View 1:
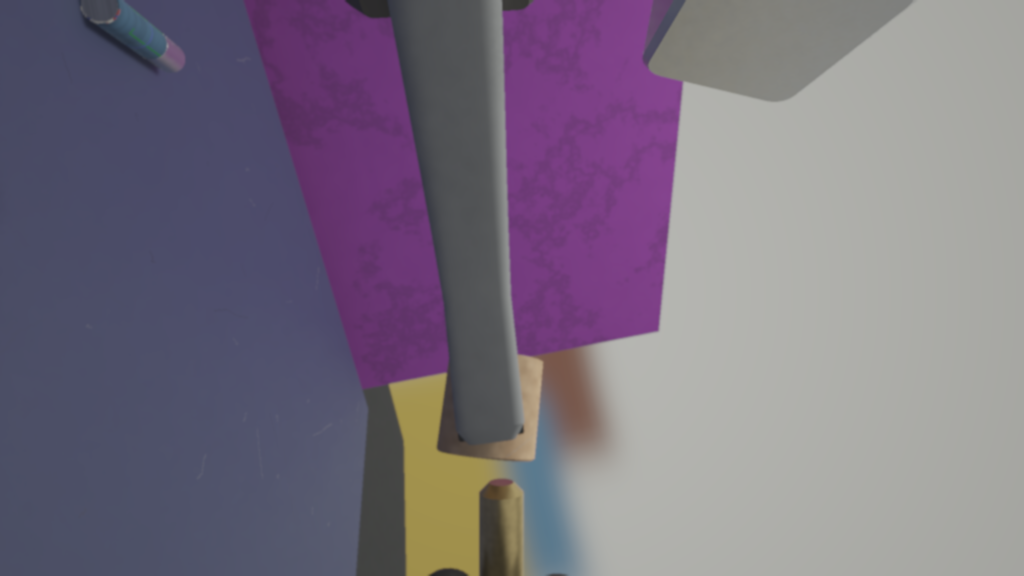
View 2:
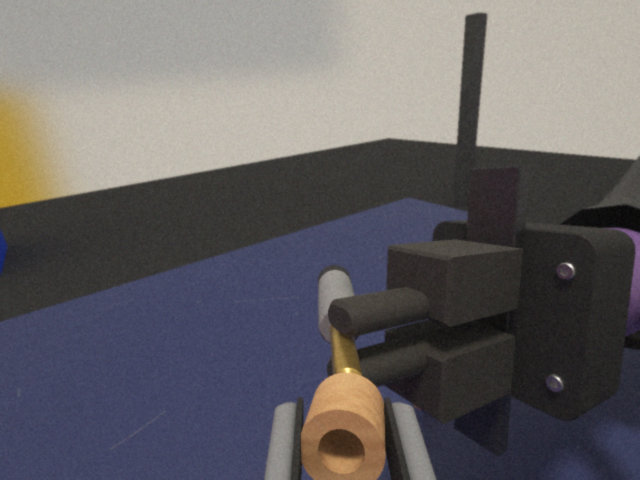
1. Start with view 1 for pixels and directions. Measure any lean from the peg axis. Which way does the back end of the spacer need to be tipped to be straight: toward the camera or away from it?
The back end needs to be tipped toward the camera.
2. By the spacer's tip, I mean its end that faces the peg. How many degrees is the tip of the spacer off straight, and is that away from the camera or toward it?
9.6°, toward the camera
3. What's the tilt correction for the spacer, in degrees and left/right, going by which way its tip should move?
6.5° right
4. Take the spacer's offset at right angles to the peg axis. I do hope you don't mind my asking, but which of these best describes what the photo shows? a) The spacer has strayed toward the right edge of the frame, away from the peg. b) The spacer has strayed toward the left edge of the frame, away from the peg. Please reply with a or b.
b
